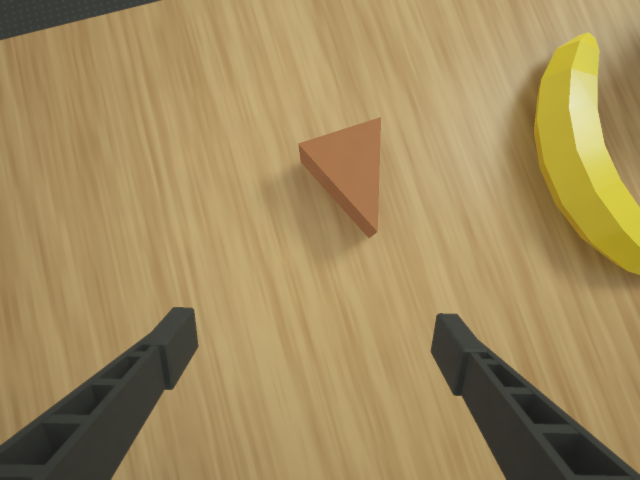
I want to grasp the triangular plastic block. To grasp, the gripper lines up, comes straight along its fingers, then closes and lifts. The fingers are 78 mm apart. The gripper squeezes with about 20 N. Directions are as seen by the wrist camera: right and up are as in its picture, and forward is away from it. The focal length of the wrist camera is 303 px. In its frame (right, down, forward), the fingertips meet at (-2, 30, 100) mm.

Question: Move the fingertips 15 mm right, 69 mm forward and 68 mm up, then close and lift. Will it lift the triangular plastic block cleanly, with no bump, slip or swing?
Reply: Yes.
